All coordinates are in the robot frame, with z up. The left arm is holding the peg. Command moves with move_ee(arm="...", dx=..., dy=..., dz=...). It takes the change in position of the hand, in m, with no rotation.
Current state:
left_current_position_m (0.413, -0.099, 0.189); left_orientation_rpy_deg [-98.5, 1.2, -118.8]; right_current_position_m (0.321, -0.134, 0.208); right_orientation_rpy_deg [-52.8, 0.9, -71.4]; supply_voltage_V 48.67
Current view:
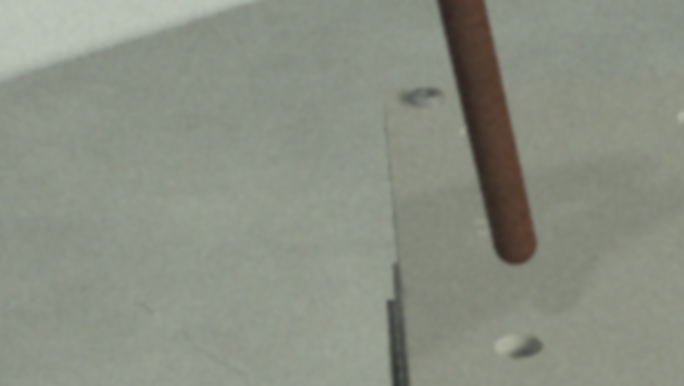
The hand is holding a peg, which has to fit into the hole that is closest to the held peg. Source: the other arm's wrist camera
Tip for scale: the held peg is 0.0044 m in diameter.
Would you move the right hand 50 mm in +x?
move_ee(arm="right", dx=0.050, dy=0.000, dz=0.000)
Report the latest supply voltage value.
48.67 V
